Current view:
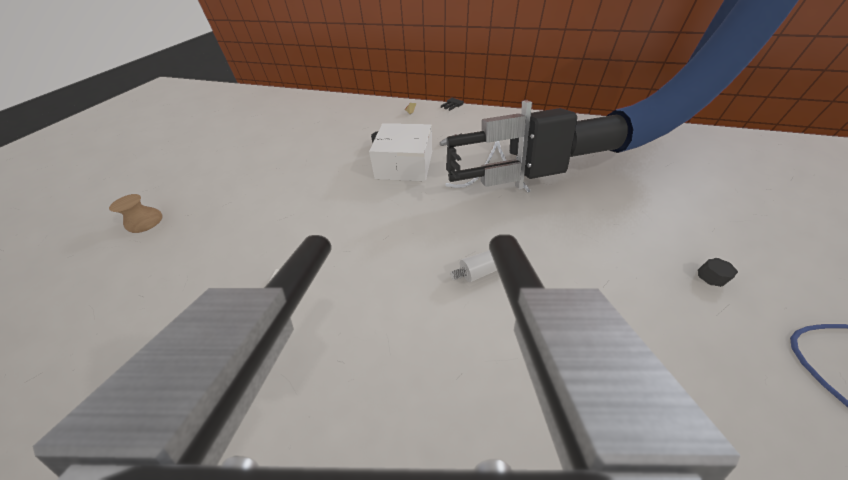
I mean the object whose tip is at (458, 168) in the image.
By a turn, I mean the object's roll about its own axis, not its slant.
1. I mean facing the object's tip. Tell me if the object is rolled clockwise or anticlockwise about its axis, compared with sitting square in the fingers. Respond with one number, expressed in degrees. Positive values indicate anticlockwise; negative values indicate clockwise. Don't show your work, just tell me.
-6.5
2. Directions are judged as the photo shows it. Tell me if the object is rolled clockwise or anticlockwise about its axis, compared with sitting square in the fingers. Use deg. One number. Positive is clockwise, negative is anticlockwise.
6.5
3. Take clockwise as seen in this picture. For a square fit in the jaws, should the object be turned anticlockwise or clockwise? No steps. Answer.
anticlockwise
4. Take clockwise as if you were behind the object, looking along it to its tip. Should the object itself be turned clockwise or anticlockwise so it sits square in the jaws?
clockwise
